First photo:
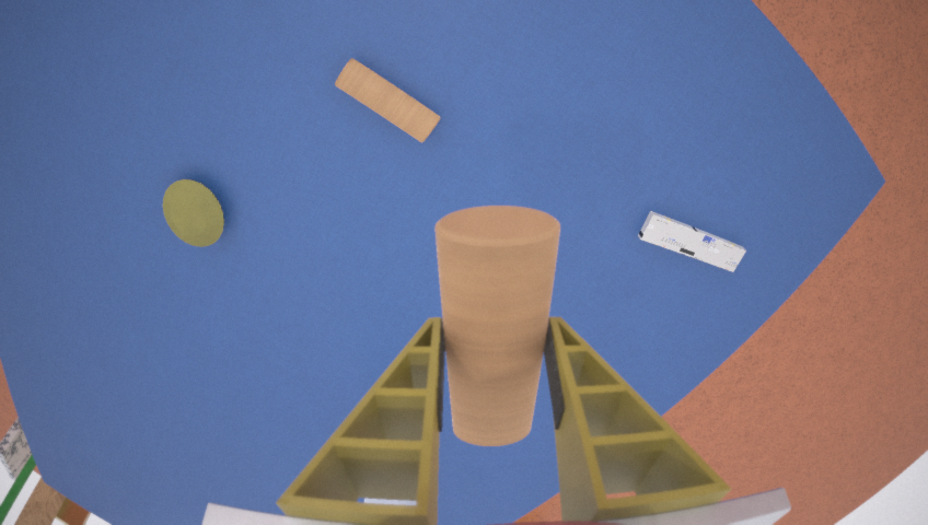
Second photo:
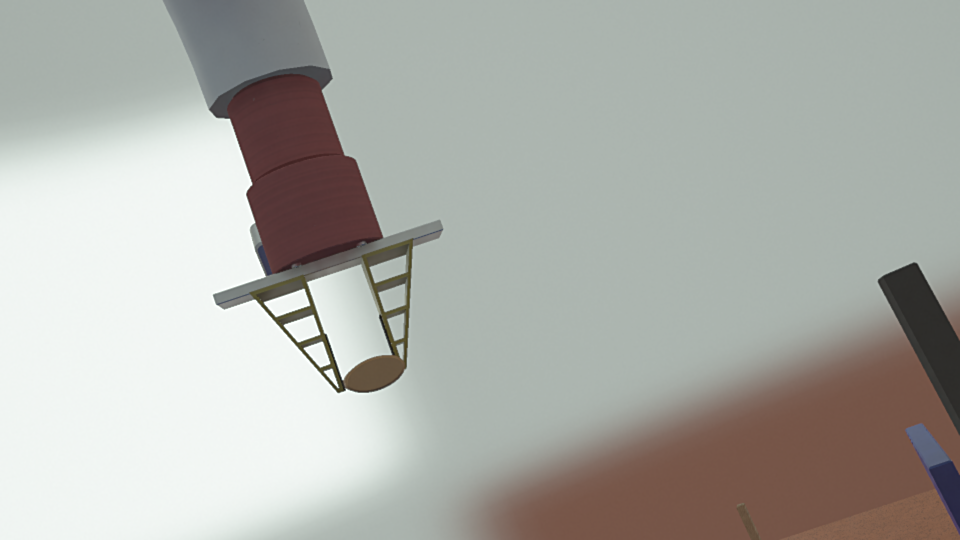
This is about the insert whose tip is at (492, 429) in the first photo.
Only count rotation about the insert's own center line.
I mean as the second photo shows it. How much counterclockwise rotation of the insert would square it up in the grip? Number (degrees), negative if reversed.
0
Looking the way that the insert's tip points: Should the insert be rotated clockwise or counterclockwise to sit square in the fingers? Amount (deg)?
0°
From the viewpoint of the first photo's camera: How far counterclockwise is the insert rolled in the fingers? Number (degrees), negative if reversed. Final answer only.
0
